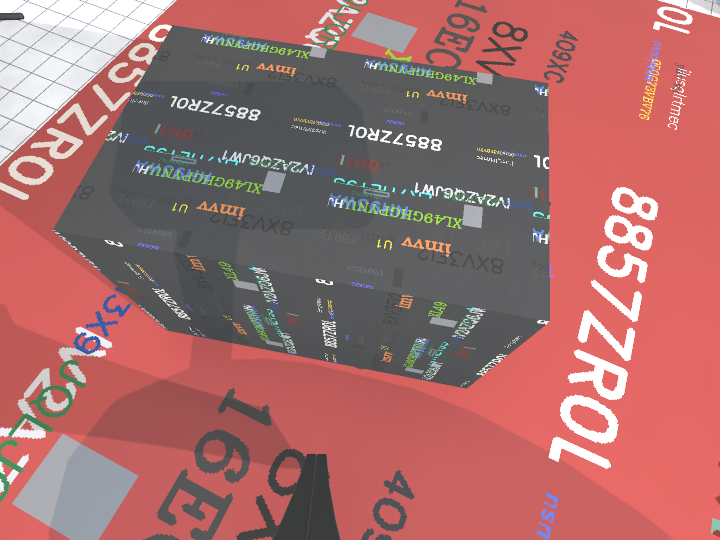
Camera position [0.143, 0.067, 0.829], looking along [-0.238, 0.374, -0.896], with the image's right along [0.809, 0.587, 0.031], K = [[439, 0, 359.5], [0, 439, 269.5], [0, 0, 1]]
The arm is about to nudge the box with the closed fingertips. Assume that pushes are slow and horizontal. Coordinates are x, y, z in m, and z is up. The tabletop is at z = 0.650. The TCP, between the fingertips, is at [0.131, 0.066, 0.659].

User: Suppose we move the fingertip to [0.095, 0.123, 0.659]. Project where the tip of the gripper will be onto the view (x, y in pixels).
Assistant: [334, 293]

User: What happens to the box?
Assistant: It slides along with almost no turn.

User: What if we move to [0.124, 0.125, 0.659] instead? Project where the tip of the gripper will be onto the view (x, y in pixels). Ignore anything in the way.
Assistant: [394, 328]

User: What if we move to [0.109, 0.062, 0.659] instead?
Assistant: [262, 437]
